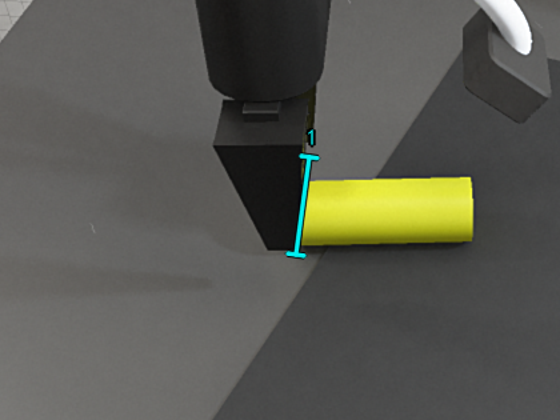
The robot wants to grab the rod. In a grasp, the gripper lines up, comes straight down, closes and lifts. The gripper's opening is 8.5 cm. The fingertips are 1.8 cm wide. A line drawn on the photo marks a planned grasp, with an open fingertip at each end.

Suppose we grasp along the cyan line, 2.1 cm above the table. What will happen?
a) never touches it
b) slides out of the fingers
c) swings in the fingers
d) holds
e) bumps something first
d
